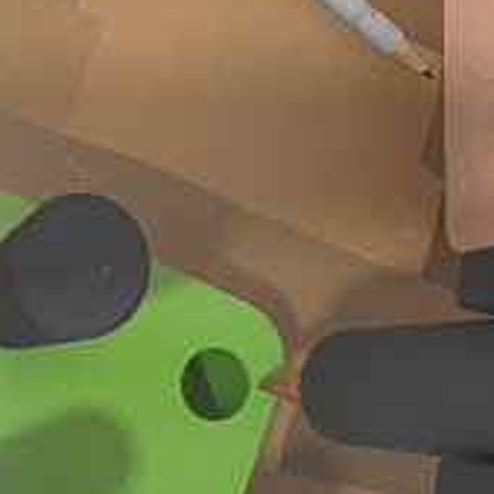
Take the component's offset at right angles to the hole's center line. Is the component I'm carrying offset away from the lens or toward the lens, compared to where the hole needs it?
It's offset away from the lens.
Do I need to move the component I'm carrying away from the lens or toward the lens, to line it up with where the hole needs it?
I need to move it toward the lens.
